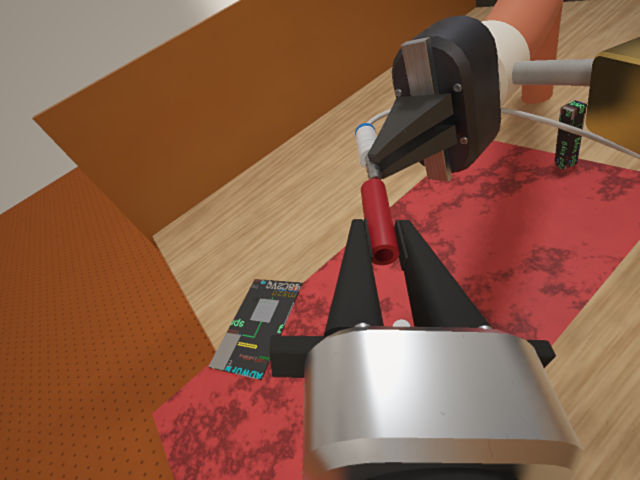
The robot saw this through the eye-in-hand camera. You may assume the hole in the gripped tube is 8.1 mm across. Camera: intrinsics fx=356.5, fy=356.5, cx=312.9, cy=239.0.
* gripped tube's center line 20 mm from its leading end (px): [376, 213]
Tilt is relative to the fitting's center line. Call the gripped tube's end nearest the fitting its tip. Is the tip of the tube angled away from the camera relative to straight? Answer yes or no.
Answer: no
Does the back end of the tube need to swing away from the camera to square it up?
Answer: No
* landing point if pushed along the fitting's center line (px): [371, 179]
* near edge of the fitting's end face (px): [374, 176]
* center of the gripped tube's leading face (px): [372, 188]
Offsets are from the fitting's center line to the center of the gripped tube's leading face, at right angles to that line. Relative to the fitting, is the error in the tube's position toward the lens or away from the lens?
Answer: Toward the lens
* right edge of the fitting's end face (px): [381, 179]
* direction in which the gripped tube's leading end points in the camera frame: [0.02, -0.69, 0.72]
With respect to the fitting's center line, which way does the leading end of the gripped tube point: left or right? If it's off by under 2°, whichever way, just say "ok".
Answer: ok
